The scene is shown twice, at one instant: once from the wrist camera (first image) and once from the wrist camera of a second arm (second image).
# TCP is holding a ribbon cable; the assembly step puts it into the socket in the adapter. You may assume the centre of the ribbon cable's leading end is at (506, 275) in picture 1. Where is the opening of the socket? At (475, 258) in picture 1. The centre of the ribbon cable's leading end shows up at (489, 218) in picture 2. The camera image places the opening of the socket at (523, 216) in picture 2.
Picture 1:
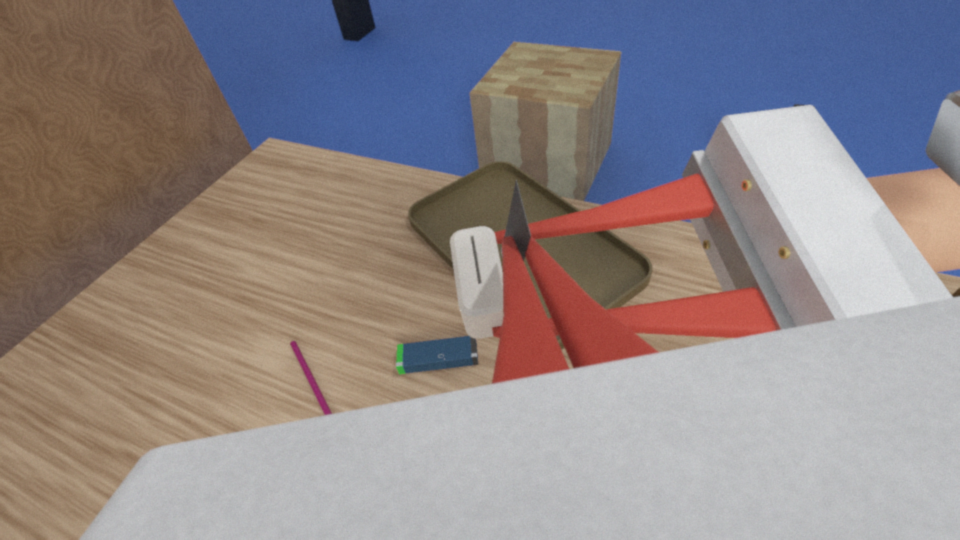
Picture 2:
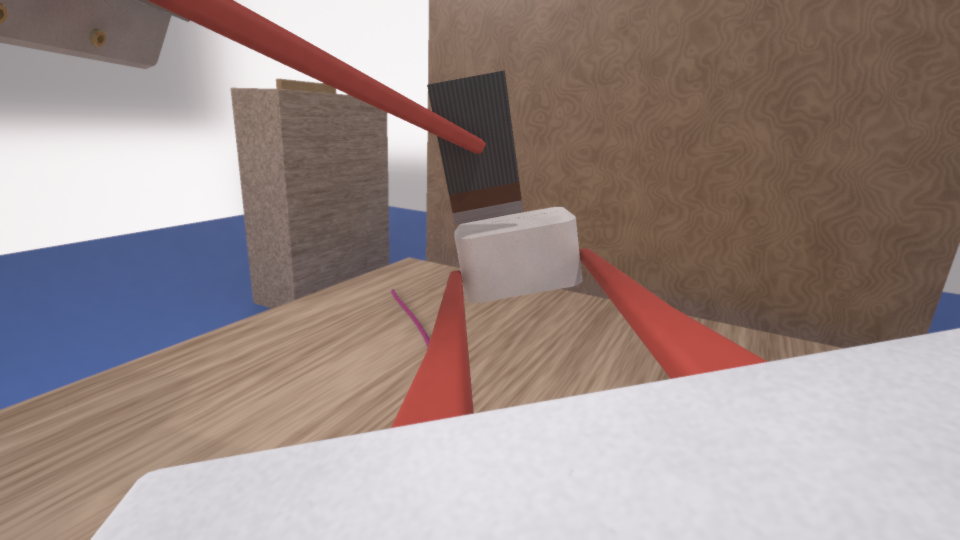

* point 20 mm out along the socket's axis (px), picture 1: (470, 230)
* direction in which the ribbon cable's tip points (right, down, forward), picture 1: [-0.08, 0.51, 0.86]
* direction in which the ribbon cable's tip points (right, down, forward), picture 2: [0.16, 0.88, 0.45]
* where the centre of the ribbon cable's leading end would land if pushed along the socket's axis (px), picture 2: (490, 229)
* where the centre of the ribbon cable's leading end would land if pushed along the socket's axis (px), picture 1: (506, 280)
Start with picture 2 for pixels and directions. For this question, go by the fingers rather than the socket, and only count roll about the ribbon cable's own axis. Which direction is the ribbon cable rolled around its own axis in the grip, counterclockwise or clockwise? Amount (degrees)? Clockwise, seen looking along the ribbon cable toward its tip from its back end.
0°
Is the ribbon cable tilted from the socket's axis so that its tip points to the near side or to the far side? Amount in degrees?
far side, 9°
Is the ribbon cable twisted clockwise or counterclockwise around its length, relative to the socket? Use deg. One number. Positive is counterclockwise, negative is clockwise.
1
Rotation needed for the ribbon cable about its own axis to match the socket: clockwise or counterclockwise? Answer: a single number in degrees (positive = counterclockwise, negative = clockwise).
-1
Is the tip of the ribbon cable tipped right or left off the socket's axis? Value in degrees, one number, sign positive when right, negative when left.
0
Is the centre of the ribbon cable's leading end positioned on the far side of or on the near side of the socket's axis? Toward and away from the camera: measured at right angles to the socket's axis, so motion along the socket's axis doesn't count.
near side
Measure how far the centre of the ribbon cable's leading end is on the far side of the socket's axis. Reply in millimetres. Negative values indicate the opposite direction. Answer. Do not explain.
-12
